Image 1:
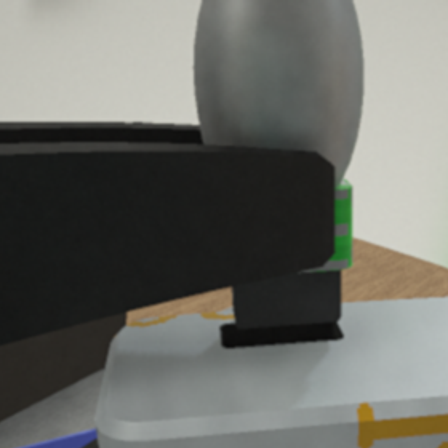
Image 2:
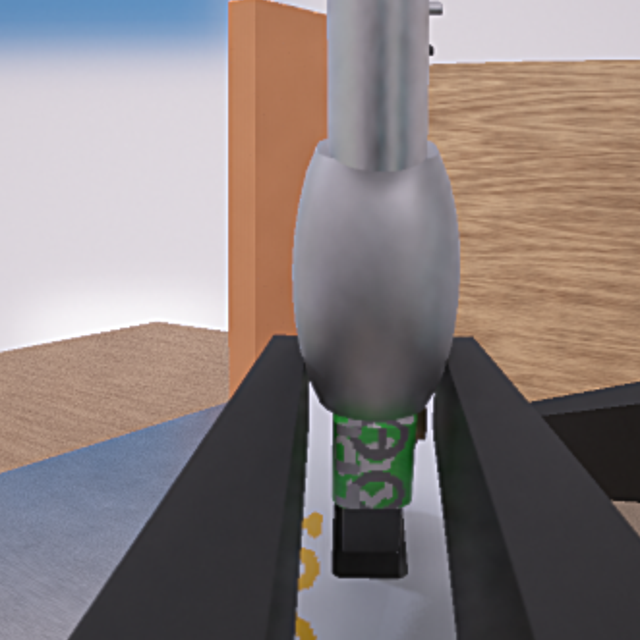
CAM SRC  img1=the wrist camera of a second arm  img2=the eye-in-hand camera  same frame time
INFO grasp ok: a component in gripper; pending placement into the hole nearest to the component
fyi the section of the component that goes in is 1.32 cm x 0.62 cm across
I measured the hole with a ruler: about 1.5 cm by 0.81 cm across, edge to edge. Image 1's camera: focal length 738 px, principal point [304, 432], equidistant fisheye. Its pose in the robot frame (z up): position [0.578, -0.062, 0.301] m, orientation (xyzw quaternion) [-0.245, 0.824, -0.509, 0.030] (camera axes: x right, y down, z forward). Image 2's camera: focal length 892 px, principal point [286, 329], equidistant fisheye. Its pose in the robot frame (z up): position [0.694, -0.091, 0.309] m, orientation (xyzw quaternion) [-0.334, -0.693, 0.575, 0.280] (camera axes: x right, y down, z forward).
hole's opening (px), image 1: [280, 331]
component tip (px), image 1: [285, 316]
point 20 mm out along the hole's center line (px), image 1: [275, 176]
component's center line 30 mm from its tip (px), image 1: [278, 76]
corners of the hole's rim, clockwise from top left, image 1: [220, 324], [332, 315], [344, 339], [223, 348]
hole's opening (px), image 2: [368, 537]
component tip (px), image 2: [369, 519]
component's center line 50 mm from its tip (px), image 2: [377, 77]
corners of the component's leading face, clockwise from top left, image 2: [343, 490], [392, 490], [396, 552], [343, 552]
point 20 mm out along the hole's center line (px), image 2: [373, 384]
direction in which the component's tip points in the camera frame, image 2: [0.02, 0.92, 0.39]
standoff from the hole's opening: 2 mm
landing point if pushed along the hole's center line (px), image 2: [368, 533]
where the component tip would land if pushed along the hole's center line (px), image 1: [286, 330]

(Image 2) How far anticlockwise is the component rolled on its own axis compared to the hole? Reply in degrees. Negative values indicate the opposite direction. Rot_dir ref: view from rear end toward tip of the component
0

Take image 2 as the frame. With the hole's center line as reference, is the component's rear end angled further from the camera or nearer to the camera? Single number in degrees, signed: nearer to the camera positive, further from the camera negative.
0

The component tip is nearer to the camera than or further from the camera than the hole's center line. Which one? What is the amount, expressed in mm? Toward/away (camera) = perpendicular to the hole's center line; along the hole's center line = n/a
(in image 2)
further, 1 mm

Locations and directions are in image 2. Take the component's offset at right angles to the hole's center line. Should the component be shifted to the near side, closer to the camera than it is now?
Yes

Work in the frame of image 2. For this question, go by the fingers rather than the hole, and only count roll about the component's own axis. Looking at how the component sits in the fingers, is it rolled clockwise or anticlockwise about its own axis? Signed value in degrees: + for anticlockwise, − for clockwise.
0
